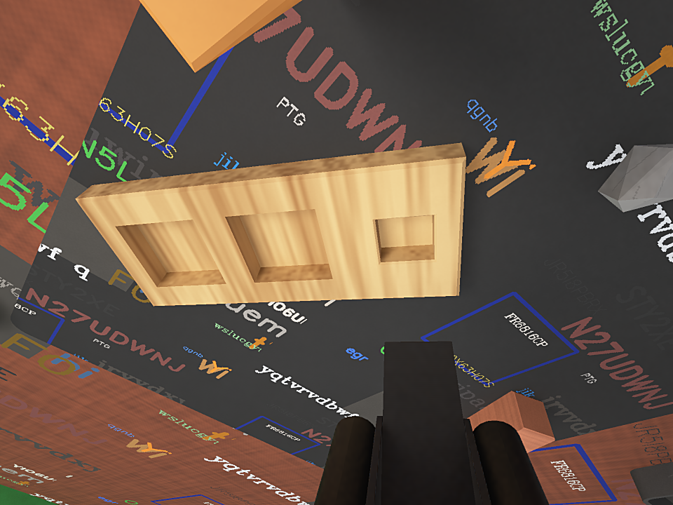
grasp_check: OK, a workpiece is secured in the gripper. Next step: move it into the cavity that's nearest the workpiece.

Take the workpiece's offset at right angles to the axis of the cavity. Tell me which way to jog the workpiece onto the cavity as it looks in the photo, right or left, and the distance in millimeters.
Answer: Left, 2 millimeters
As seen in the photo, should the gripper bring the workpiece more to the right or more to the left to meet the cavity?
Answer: It should bring it more to the left.
